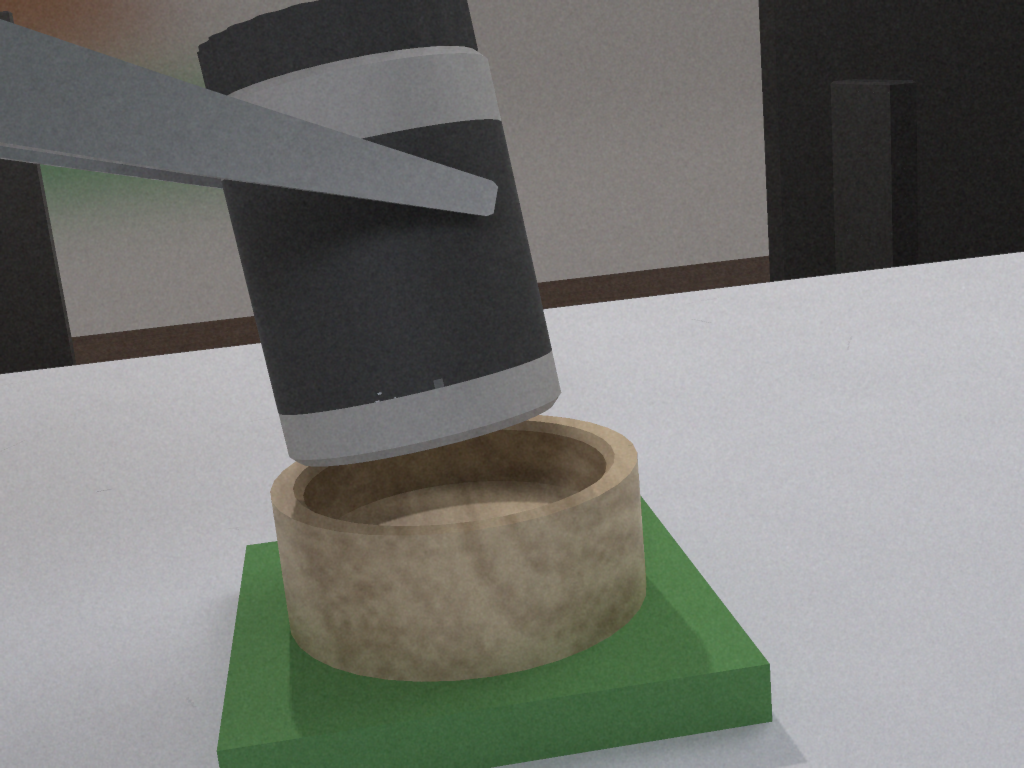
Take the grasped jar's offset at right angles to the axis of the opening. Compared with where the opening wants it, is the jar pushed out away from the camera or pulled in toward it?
Pulled in
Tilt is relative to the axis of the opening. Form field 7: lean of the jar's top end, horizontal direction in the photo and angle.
Left, 7°
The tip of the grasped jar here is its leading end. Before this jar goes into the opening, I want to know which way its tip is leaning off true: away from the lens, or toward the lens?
Toward the lens
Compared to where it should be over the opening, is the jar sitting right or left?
left
